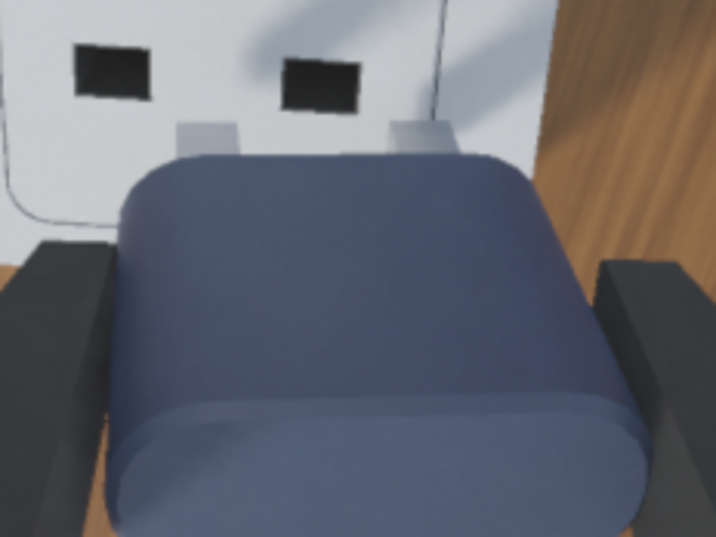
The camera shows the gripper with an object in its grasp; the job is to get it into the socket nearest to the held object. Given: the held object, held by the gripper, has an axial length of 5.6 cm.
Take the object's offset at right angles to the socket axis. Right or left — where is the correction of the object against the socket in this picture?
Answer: Left
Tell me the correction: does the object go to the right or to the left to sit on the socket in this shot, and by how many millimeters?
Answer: To the left, 11.1 millimeters
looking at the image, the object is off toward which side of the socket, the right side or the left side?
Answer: the right side
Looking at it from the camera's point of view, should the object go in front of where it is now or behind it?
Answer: front
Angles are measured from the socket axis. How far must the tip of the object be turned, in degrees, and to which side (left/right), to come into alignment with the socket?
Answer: 9 degrees, right
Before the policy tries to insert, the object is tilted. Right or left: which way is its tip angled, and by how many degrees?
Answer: Left, 9 degrees
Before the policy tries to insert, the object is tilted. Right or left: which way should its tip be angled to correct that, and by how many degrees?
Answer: Right, 9 degrees
